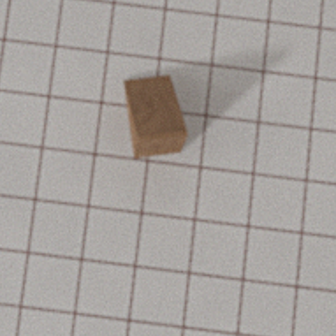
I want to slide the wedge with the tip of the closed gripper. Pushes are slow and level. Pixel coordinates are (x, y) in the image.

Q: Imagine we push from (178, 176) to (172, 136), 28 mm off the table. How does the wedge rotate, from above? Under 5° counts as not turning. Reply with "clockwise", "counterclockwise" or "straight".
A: counterclockwise
